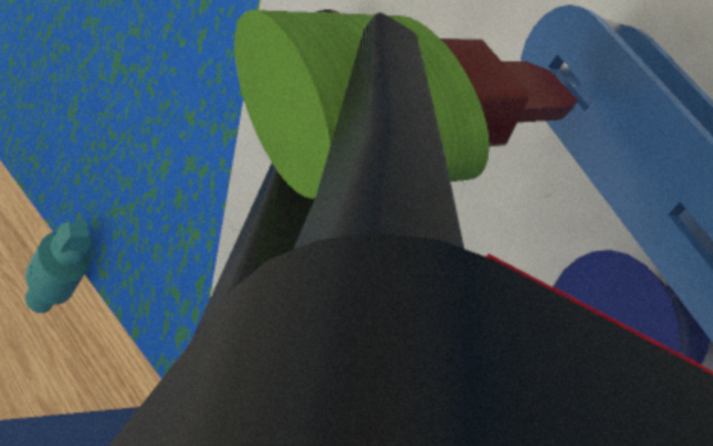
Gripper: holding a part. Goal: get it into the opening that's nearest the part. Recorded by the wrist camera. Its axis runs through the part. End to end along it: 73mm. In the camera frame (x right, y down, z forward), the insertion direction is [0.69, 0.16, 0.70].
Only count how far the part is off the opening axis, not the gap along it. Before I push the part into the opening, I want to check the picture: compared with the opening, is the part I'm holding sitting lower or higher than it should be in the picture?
lower

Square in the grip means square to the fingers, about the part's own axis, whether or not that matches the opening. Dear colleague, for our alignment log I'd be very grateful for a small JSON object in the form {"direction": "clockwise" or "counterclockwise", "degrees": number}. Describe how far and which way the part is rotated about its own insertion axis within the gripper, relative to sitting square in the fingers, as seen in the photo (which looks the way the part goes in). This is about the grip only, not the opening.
{"direction": "counterclockwise", "degrees": 9}

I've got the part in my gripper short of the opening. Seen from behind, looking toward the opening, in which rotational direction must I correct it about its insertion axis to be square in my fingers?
Clockwise

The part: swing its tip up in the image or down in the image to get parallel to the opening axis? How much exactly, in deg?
Down, 12 deg

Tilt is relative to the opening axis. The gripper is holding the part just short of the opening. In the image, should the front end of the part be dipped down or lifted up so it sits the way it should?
down

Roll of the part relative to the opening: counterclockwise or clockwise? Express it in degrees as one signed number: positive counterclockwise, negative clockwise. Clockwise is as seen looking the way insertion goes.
2

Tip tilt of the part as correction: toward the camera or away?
As correction, the tip should be tilted 4° away from the camera.

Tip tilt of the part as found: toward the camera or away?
As found, the tip is tilted 4° toward the camera.

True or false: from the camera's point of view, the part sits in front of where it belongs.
True

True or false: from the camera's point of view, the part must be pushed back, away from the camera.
True
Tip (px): (561, 89)
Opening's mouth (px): (570, 82)
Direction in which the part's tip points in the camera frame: [0.77, -0.04, 0.63]
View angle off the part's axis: 46 deg
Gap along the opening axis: 8.0 mm
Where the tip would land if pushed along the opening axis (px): (582, 94)
